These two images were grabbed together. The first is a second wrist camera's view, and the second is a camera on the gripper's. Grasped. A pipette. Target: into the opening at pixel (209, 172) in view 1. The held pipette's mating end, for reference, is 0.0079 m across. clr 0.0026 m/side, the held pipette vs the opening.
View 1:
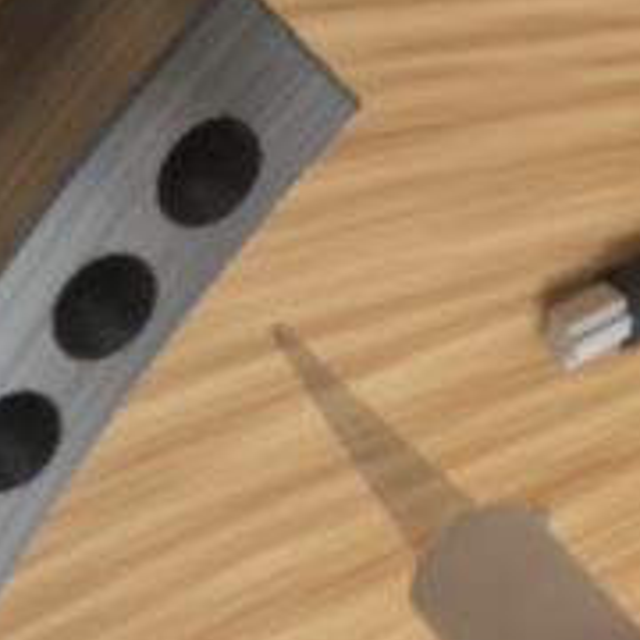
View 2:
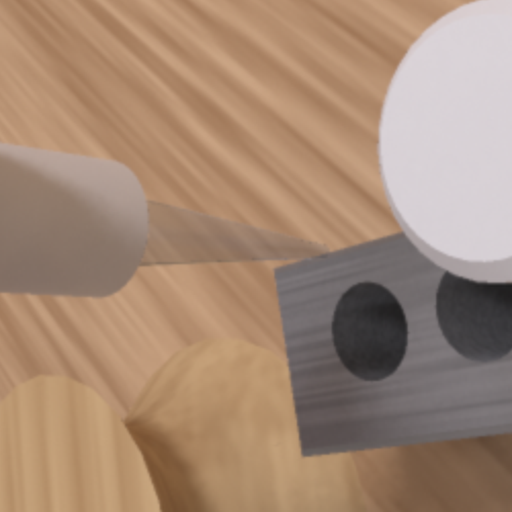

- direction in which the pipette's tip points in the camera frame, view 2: [0.71, 0.15, 0.68]
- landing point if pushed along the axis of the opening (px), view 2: [400, 253]
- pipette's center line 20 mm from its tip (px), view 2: [213, 239]
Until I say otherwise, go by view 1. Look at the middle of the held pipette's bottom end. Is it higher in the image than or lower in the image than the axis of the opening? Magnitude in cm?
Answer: 0.67 cm lower
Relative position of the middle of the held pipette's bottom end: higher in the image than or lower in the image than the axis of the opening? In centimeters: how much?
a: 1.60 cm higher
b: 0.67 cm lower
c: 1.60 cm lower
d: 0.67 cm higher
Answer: b
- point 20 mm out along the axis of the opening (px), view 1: [301, 258]
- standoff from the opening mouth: 1.47 cm
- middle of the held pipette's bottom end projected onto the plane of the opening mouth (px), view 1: [213, 264]
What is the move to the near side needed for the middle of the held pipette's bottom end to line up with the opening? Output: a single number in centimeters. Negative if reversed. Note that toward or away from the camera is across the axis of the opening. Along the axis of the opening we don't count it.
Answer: 0.97
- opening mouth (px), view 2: [368, 331]
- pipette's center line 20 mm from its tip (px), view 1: [373, 446]
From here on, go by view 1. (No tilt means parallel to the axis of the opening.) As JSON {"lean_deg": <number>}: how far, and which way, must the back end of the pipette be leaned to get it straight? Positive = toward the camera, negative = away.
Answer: {"lean_deg": 2.4}
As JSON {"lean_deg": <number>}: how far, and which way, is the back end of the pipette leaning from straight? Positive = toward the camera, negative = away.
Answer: {"lean_deg": -2.4}
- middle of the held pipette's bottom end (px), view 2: [325, 251]
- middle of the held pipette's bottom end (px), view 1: [276, 328]
